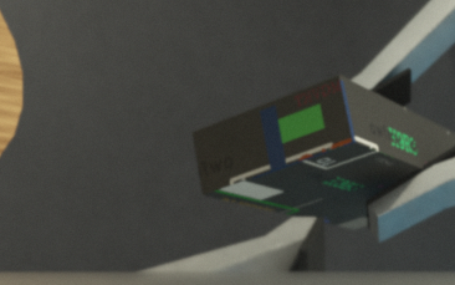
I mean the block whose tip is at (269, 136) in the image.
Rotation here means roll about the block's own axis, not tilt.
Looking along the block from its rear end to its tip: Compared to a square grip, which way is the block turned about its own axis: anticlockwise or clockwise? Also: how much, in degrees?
Anticlockwise, 26 degrees
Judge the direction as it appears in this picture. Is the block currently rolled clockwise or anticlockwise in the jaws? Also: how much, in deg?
Clockwise, 26 degrees
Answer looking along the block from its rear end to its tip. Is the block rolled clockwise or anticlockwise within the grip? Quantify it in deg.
Anticlockwise, 26 degrees
